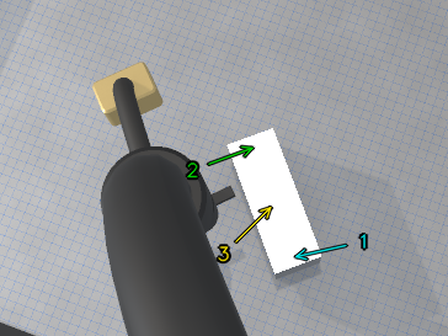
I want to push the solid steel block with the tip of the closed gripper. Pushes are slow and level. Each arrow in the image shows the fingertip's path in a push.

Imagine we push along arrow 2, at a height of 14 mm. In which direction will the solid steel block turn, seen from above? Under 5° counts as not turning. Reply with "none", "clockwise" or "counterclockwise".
clockwise
